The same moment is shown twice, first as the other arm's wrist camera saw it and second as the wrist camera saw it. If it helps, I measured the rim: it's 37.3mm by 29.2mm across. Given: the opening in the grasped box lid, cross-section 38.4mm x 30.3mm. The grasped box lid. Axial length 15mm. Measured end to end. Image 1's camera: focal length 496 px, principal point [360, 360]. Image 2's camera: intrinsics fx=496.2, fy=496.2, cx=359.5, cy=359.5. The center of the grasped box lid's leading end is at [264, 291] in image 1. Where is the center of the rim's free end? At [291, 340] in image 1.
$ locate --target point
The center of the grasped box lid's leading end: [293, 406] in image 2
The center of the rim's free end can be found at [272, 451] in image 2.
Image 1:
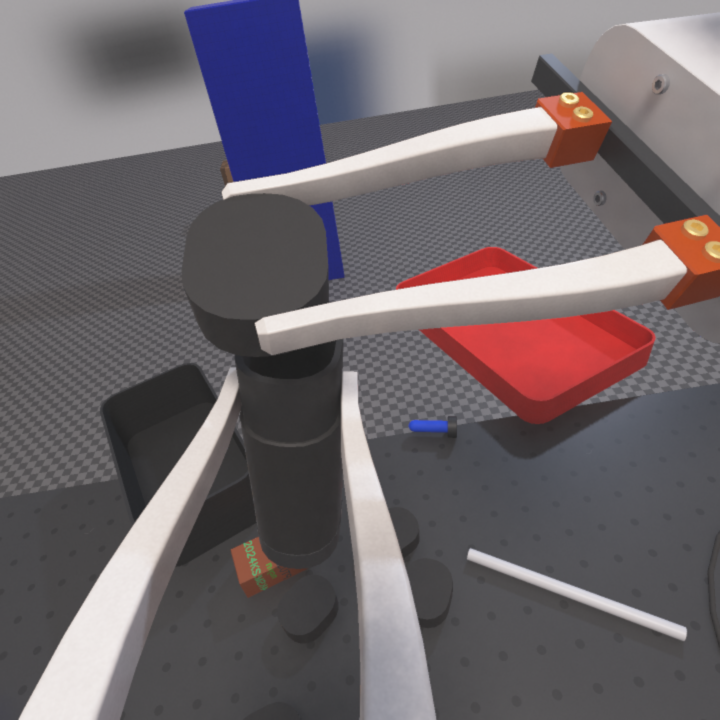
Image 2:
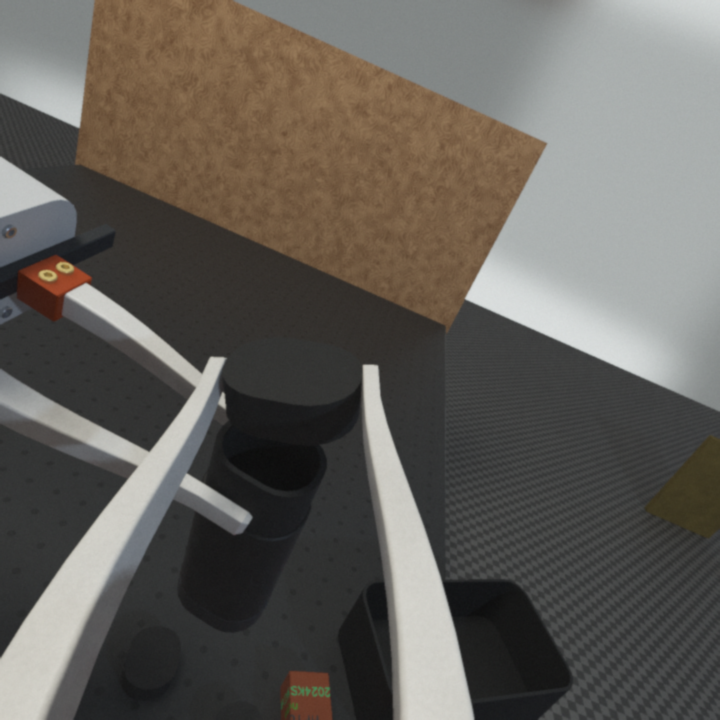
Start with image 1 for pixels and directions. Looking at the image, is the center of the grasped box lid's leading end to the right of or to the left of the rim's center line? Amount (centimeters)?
0.64 cm left
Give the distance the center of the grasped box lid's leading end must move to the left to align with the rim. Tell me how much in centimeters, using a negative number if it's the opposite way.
-0.64
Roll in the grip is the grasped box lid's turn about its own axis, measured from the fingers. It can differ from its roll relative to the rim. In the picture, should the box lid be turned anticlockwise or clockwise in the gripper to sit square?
anticlockwise
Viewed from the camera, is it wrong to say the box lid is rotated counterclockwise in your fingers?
Yes
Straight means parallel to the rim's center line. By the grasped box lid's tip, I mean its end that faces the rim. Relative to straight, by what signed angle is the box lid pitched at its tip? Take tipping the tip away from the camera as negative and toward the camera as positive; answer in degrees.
-16°
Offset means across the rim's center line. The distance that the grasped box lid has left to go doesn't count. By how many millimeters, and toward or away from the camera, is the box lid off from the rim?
1.4 mm away from the camera.
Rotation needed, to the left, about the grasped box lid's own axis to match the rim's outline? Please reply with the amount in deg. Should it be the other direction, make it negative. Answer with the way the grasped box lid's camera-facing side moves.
10
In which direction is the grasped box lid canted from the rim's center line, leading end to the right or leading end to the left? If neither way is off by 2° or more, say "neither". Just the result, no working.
right
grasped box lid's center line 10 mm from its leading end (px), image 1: [259, 264]
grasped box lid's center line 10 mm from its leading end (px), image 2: [293, 381]
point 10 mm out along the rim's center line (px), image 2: [279, 431]
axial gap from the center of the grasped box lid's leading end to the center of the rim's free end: 1.60 cm
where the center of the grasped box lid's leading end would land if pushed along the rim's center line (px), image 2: [282, 439]
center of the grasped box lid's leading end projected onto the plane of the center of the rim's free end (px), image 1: [268, 338]
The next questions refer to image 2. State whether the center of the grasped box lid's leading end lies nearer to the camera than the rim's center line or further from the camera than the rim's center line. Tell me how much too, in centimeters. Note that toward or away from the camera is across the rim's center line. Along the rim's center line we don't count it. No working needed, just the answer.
0.63 cm further
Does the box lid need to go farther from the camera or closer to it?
Closer to the camera, by 6.3 mm.
